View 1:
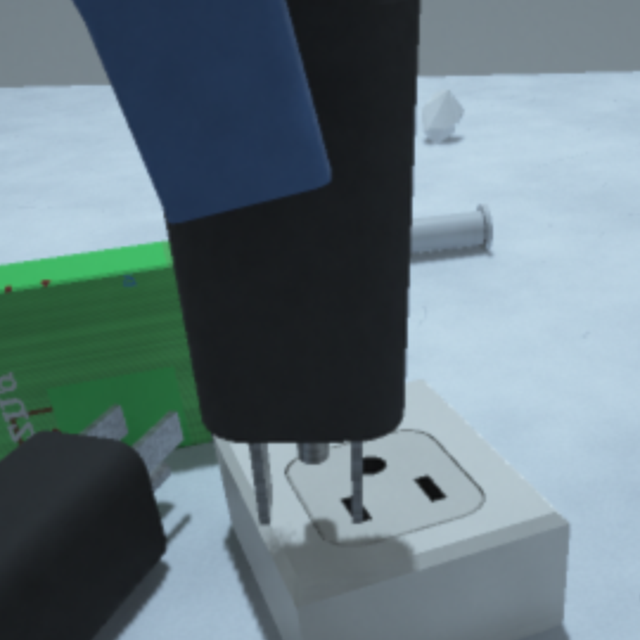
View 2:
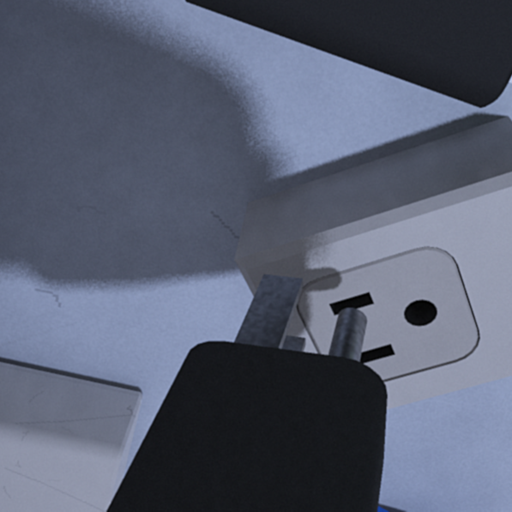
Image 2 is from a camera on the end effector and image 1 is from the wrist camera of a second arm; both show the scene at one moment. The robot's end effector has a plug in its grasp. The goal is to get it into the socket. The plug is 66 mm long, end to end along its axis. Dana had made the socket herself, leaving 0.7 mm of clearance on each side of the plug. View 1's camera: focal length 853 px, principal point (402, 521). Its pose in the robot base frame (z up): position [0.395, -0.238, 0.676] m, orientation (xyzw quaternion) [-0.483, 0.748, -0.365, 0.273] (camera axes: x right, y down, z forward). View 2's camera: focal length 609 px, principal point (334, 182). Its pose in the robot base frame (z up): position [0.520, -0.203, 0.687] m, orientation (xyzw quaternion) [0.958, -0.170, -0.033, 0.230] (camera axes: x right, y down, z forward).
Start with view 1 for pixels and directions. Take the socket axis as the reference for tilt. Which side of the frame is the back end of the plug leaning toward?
Right
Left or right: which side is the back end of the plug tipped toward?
Right
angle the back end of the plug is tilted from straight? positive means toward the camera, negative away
+11.6°
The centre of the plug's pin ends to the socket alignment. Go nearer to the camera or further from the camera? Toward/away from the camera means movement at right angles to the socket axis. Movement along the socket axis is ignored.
further
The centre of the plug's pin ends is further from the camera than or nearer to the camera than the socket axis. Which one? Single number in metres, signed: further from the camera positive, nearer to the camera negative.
-0.012
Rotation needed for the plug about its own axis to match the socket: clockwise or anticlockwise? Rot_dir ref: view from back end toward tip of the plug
anticlockwise
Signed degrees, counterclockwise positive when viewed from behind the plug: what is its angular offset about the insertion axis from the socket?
-19.8
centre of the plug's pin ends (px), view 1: (312, 484)
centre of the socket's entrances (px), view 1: (381, 482)
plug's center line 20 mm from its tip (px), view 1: (305, 371)
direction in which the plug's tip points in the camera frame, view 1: [-0.03, 0.68, 0.73]
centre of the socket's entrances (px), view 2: (389, 322)
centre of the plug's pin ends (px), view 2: (316, 312)
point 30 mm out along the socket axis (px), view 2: (410, 464)
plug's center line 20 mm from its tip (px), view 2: (286, 415)
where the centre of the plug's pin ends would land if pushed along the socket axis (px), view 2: (317, 278)
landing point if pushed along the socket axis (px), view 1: (320, 534)
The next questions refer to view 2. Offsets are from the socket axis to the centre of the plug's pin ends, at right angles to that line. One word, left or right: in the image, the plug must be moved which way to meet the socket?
right
